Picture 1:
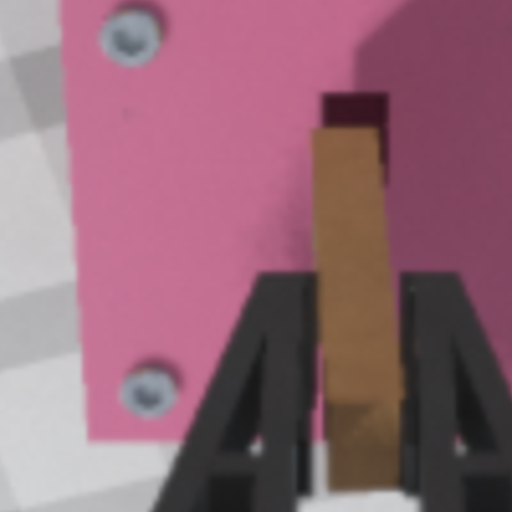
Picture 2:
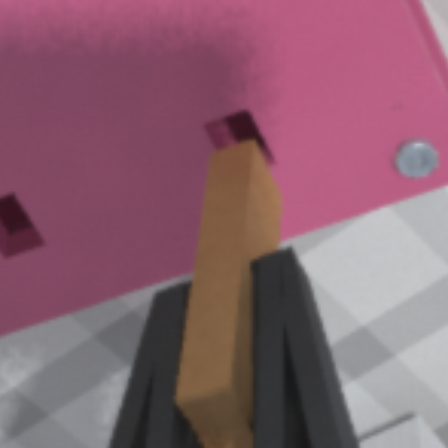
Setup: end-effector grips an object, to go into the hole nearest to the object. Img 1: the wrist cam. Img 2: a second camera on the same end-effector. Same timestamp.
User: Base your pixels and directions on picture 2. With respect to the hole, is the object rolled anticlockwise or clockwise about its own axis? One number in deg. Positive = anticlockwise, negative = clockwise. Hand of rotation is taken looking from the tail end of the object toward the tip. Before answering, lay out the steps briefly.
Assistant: Across its tip, its midline runs from [225, 179] to [268, 165]
Matched to the hole, that would run from [225, 179] to [268, 165]
So it's rolled about 0°
Answer: 0
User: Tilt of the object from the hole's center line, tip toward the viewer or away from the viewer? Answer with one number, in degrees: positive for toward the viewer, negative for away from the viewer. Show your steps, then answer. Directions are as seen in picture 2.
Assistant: If it were straight, the object would be seen about 38° from end-on
It's seen about 36° from end-on
Its tail end leans 38 - 36 = 2° toward the viewer, so its tip points away from the viewer
Answer: -2
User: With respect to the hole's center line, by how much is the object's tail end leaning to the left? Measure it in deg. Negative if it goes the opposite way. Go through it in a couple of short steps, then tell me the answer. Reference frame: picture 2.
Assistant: Tip at [246, 172]
30 mm back along its center line: [226, 374]
If it were straight, that would be at [249, 387]
The difference has a component of 23.2 px to the left
At about 11.42 px/mm, that's 23.2 / 11.42 = 2.0 mm
Its tail end leans asin(2.0 / 30) = 4° that way, so its tip points to the right
Answer: +4
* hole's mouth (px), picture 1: [354, 139]
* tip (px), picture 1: [343, 170]
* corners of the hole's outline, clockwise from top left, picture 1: [319, 91], [388, 91], [388, 185], [320, 185]
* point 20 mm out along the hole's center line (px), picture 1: [353, 256]
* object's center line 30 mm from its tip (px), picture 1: [360, 393]
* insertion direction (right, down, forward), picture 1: [0.00, -0.50, 0.87]
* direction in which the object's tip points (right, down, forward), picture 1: [-0.04, -0.56, 0.83]
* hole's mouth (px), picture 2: [239, 144]
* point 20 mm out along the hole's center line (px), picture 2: [241, 270]
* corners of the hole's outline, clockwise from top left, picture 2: [202, 124], [247, 108], [277, 163], [232, 179]
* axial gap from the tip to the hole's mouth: 5.5 mm
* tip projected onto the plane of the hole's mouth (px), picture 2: [246, 141]
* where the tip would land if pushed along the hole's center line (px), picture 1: [343, 140]
